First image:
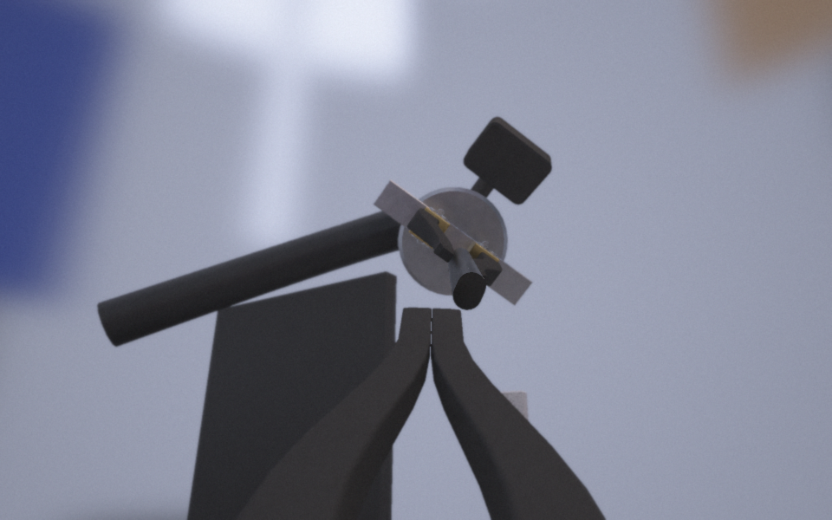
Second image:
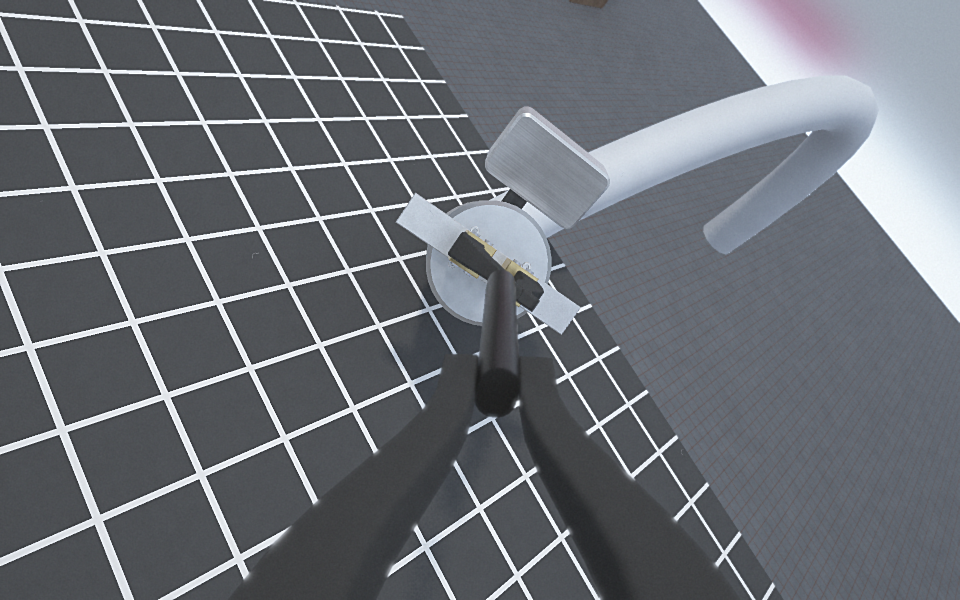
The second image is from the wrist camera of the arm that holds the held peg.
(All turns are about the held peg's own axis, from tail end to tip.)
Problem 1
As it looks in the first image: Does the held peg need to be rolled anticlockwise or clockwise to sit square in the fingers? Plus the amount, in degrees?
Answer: Clockwise, 12.6°

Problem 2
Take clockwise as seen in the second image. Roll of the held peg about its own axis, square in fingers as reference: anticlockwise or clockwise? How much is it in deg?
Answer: Clockwise, 12.6°

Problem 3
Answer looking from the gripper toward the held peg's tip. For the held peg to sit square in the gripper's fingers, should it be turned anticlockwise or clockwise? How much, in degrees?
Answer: Anticlockwise, 12.6°
